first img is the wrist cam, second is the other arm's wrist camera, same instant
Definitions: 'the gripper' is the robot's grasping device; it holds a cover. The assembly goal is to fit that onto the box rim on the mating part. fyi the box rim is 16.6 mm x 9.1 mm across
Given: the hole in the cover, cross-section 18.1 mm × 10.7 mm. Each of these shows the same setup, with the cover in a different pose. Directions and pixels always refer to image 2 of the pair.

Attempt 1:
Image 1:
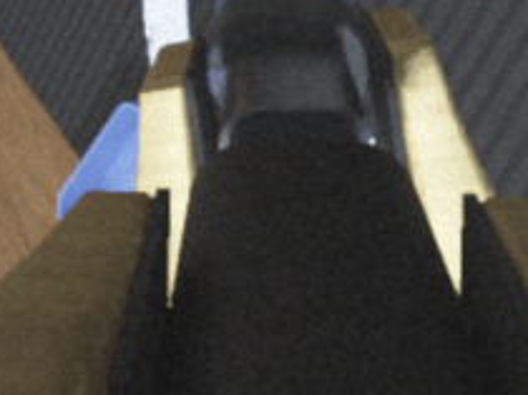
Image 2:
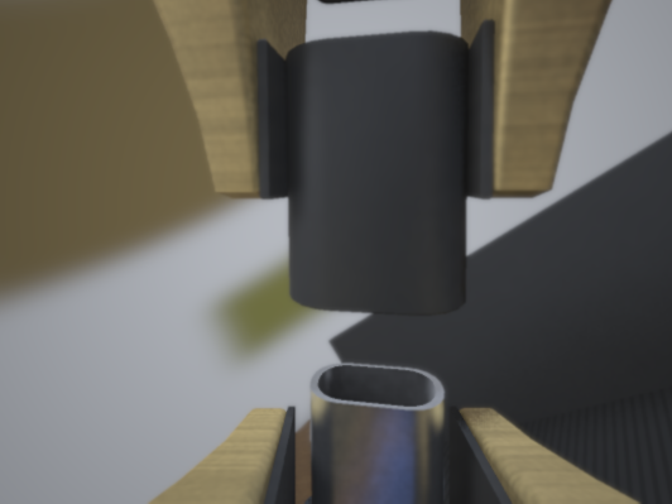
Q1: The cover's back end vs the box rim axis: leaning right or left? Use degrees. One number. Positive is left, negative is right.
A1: 0.0
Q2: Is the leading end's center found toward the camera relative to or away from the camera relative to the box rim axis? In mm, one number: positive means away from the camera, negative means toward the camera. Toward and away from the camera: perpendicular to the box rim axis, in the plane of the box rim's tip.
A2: 0
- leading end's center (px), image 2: (375, 294)
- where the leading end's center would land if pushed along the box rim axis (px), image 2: (375, 383)
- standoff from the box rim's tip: 11 mm

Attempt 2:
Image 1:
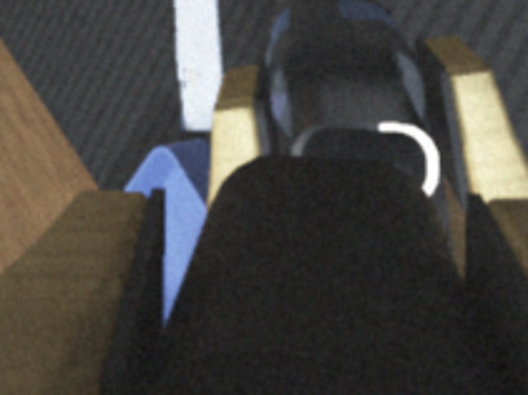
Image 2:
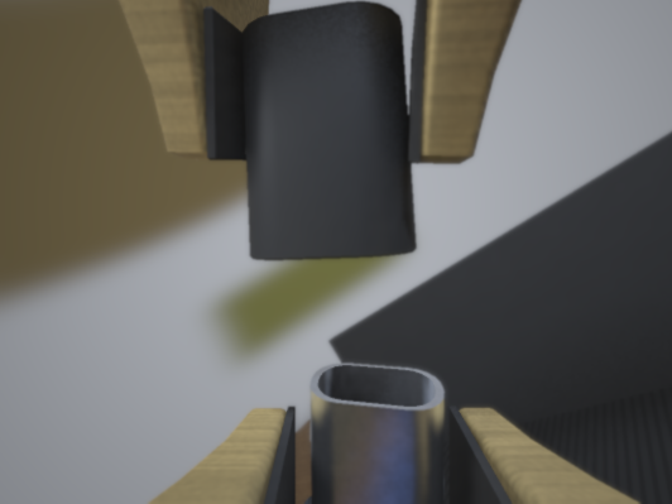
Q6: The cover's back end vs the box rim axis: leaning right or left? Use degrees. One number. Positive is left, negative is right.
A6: 2.7
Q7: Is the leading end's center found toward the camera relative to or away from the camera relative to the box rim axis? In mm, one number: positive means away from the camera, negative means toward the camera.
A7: 2
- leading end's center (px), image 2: (332, 253)
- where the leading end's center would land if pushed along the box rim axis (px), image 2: (334, 375)
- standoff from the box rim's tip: 16 mm

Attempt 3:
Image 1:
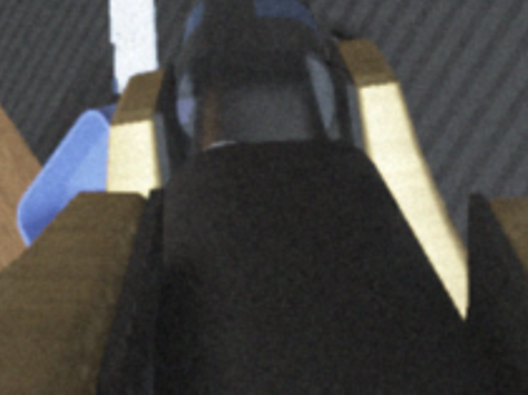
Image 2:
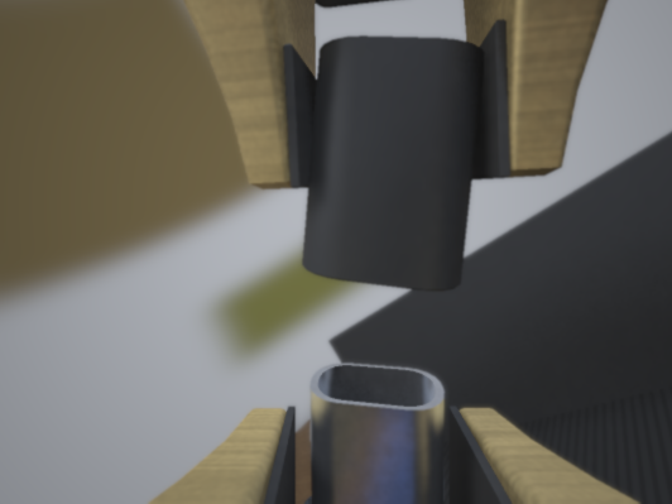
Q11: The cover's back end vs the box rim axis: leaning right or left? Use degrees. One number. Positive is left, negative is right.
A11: -5.5
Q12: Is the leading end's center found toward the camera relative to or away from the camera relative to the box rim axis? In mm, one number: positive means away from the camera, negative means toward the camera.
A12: 5
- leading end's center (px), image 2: (379, 271)
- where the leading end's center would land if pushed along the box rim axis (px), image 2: (379, 365)
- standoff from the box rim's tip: 13 mm

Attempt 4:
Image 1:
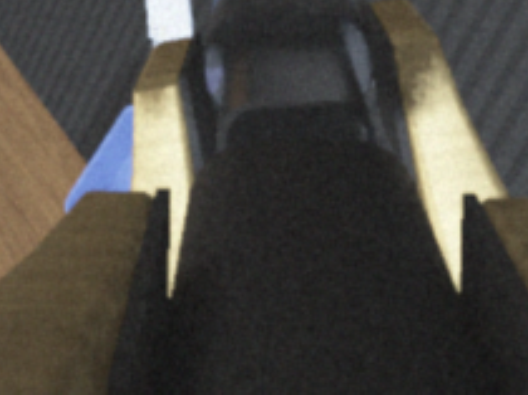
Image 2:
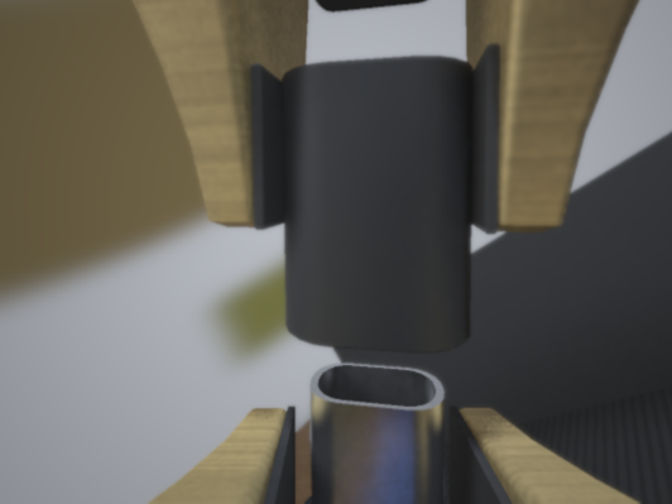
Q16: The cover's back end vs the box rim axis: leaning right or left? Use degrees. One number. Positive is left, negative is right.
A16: 0.0
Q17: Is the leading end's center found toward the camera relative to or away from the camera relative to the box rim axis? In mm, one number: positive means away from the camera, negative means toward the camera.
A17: -2
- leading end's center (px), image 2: (375, 324)
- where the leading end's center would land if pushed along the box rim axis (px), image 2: (375, 392)
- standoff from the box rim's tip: 8 mm

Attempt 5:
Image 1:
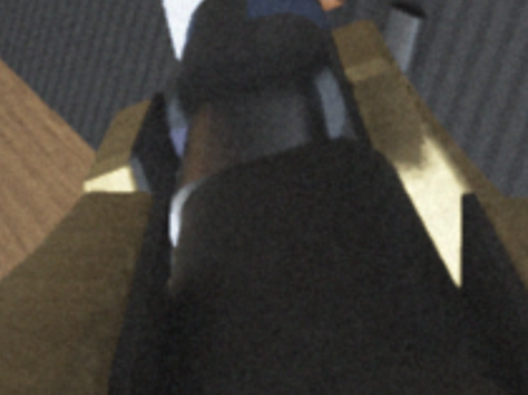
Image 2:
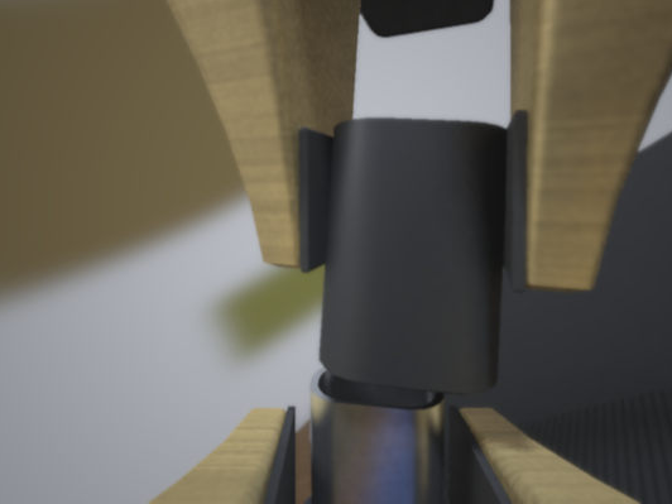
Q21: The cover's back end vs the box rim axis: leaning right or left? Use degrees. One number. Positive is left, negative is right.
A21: -3.5
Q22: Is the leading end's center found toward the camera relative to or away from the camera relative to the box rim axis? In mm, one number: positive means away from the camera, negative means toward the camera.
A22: 0
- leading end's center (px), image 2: (404, 363)
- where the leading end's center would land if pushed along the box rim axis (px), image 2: (404, 385)
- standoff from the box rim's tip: 3 mm

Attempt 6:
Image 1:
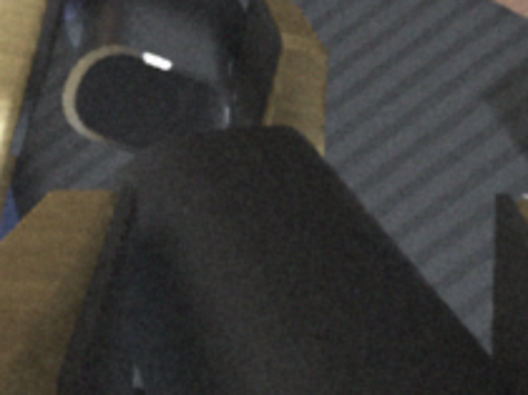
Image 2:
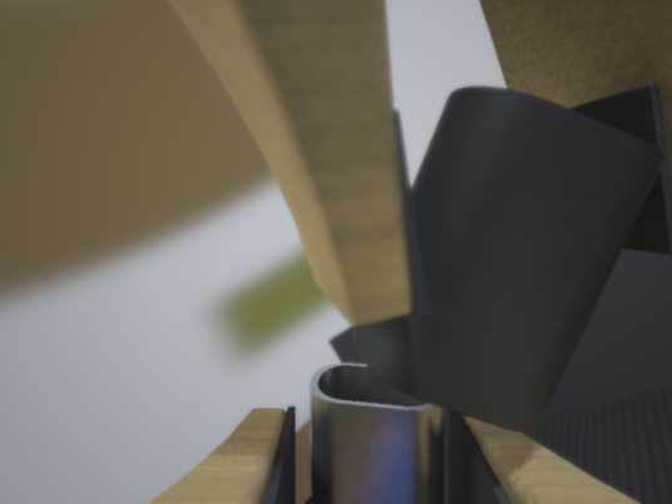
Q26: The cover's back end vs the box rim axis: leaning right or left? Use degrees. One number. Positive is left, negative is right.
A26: -21.7
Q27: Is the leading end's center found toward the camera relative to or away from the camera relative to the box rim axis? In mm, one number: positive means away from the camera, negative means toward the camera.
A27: -3
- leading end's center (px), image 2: (440, 372)
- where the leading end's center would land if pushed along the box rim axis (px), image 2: (440, 407)
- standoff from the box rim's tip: 4 mm
